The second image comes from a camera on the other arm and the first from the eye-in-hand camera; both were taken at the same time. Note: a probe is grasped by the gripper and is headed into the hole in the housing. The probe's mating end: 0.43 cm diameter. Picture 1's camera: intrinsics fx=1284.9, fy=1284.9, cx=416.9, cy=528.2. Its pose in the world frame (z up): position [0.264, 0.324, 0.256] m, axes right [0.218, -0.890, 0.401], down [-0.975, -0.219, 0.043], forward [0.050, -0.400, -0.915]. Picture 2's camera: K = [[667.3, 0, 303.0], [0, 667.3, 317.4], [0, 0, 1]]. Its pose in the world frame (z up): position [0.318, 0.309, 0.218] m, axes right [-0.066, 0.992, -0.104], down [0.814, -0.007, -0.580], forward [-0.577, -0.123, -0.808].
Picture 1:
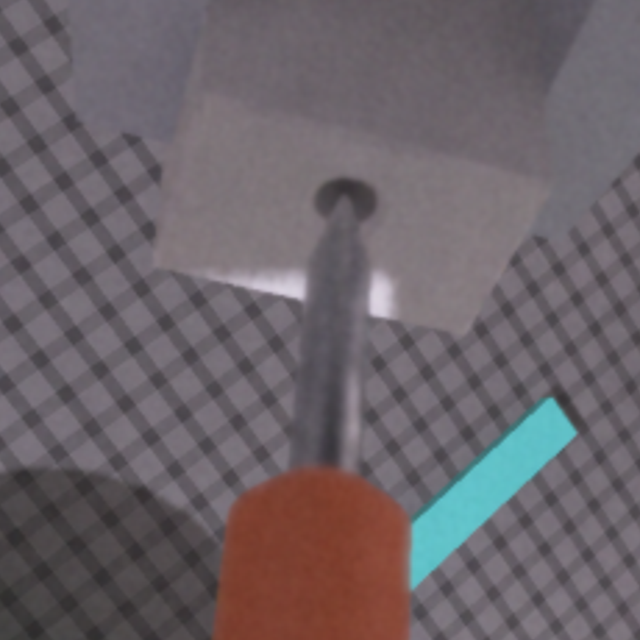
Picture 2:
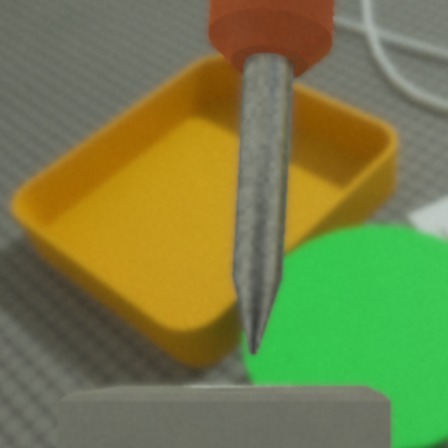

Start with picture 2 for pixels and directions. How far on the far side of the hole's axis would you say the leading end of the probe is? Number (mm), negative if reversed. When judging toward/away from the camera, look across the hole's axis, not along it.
-3.9
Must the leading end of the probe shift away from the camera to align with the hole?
yes
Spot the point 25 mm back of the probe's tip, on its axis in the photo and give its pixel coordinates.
(269, 60)
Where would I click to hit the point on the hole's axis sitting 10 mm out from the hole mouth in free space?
(243, 275)
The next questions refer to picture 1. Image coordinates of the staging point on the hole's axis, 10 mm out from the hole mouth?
(345, 315)
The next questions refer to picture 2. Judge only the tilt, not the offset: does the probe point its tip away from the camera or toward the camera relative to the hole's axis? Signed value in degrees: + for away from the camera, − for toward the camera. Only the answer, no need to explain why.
-1
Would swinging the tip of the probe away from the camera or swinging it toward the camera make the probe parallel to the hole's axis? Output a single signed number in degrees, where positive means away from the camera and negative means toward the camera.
1
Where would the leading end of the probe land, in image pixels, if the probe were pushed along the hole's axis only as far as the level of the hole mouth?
(252, 391)
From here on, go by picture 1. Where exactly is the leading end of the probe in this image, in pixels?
(344, 198)
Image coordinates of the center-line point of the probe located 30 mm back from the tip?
(316, 578)
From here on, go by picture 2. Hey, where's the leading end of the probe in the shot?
(253, 355)
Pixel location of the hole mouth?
(242, 389)
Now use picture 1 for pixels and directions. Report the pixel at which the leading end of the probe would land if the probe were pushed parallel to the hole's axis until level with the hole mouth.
(344, 168)
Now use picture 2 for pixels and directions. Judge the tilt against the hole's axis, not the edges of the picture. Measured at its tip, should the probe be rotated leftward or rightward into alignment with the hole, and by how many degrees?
Rightward, 3°
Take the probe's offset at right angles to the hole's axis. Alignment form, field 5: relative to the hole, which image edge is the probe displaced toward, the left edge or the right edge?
Right edge
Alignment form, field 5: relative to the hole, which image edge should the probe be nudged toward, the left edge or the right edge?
Left edge
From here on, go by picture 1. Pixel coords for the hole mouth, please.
(345, 210)
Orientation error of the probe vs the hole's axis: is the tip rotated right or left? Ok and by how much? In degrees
right, 3 deg
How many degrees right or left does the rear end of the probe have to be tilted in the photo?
3° right.
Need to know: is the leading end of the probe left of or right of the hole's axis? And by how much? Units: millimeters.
0.0 mm
